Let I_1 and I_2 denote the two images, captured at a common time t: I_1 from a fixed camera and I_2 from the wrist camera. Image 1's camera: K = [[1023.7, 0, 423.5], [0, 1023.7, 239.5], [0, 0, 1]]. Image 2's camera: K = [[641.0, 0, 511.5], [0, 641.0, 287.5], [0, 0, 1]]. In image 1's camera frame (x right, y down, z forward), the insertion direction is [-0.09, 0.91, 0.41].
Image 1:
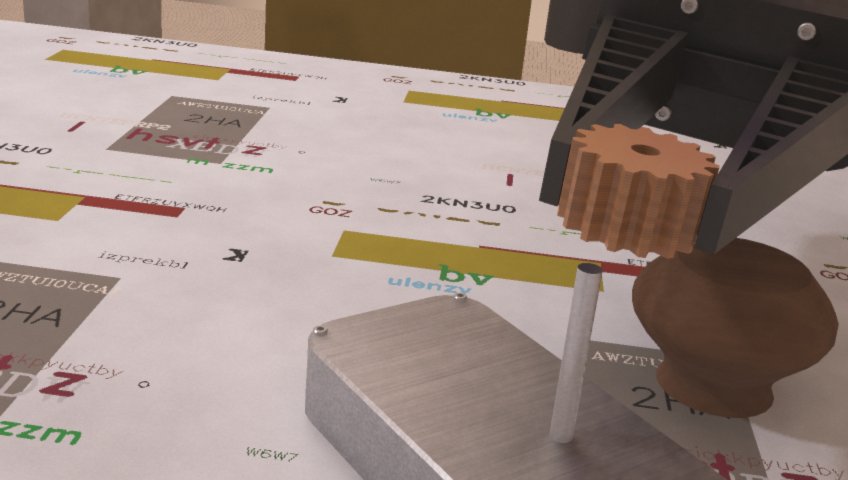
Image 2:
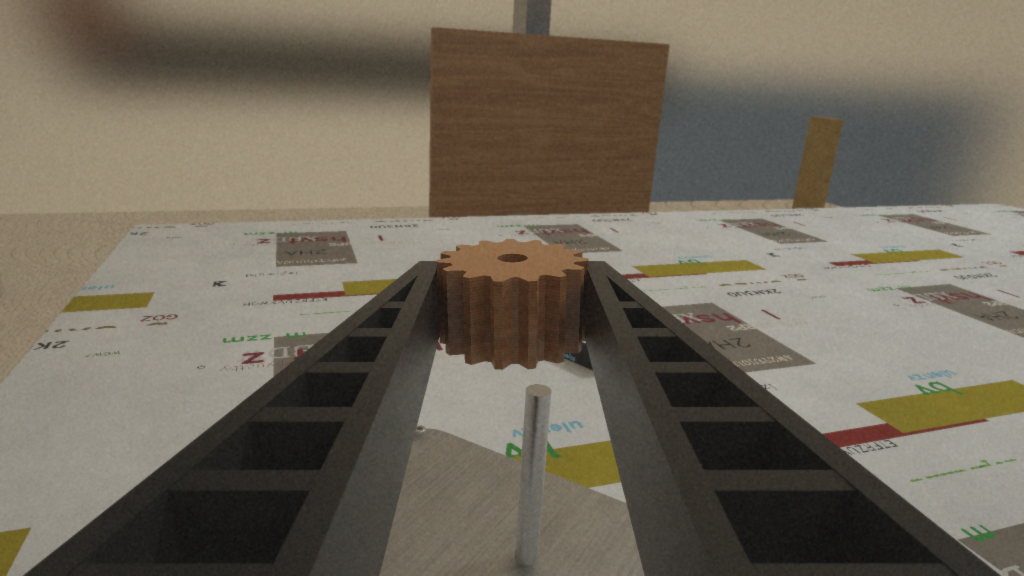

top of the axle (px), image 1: (590, 268)
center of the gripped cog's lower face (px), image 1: (627, 225)
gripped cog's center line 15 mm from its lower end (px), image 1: (643, 158)
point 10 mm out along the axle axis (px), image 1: (597, 225)
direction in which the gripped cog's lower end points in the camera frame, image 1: [-0.13, 0.89, 0.43]
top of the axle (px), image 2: (538, 390)
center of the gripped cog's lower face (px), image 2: (512, 337)
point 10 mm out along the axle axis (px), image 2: (541, 346)
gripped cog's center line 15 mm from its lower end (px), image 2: (512, 267)
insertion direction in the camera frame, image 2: [-0.05, 0.94, 0.33]
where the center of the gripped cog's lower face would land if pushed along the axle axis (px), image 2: (509, 388)
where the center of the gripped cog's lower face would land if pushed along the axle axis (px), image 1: (617, 275)

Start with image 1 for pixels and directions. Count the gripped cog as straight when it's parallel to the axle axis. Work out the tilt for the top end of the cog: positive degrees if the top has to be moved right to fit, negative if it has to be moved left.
-3°

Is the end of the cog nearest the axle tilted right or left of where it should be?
left

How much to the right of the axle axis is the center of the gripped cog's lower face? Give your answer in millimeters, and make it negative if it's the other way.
6.0

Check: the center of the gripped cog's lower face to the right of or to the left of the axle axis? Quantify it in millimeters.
right, 6.0 mm

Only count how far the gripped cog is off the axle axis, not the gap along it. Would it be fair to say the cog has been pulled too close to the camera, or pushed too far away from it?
pulled

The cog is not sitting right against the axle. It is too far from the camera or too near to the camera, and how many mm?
Too near to the camera, by 1.2 mm.

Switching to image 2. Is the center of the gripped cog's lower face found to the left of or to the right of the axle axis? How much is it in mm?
left, 6.1 mm

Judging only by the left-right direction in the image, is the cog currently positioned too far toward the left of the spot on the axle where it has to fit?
Yes

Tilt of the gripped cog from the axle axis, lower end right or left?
right

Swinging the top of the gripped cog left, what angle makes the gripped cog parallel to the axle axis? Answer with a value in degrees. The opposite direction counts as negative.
-3
